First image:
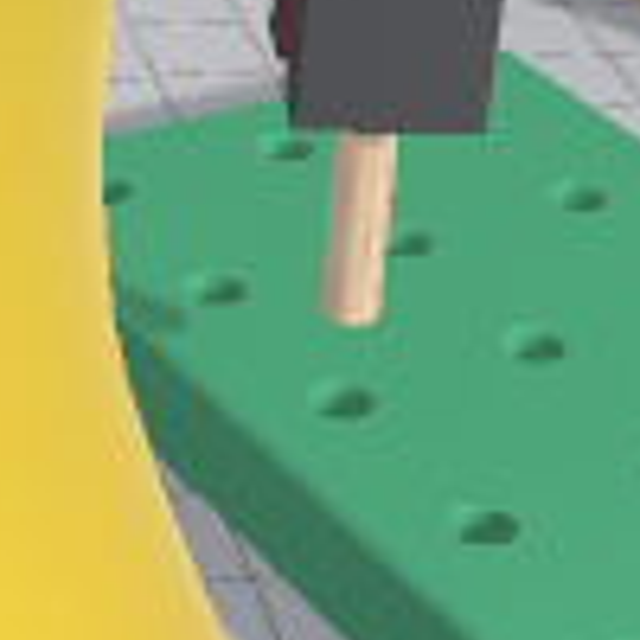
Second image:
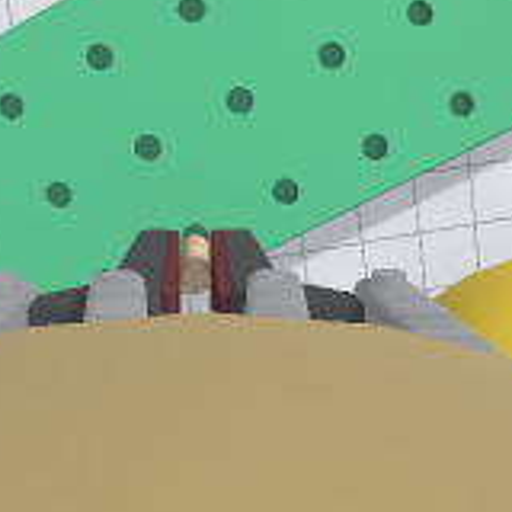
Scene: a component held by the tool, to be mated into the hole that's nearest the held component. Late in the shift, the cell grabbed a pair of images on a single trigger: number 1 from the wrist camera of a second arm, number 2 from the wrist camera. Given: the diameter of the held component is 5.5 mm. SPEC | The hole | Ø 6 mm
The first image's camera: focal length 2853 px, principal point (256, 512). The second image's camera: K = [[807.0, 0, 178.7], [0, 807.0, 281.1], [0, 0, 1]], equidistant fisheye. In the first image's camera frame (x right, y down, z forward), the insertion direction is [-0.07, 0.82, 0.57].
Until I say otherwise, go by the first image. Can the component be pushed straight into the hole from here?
Yes. It's lined up and straight, so push it straight in.
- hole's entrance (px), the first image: (341, 400)
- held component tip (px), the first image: (349, 309)
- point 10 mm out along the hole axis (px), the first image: (350, 309)
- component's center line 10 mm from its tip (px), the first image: (358, 214)
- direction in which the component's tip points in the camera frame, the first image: [-0.07, 0.82, 0.57]
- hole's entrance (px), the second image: (194, 237)
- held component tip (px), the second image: (194, 247)
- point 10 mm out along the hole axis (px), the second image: (194, 247)
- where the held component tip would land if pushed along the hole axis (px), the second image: (194, 238)
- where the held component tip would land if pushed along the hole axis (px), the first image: (339, 400)

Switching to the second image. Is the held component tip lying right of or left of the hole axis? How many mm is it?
0.0 mm

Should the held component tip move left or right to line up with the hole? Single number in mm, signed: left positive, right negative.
0.0
